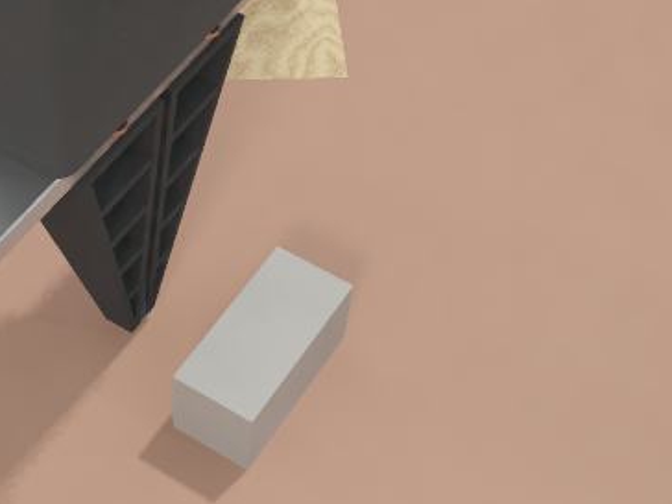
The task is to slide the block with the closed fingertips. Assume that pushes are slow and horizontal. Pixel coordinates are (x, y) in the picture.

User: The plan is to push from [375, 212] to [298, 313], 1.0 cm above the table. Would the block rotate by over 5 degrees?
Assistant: No.
